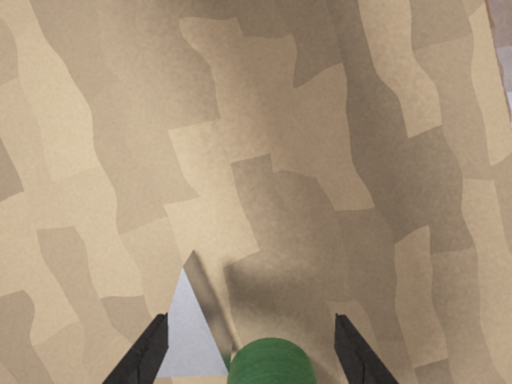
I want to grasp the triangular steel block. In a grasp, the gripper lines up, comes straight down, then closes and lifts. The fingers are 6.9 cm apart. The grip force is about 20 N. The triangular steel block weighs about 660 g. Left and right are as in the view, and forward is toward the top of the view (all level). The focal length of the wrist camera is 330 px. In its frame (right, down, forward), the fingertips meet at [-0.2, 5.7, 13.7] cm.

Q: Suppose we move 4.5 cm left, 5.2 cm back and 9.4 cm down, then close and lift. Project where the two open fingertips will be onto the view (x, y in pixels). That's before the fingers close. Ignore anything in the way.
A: [141, 328] and [237, 328]

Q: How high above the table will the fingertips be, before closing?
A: 2.4 cm

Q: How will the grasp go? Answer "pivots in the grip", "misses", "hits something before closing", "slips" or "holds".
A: holds
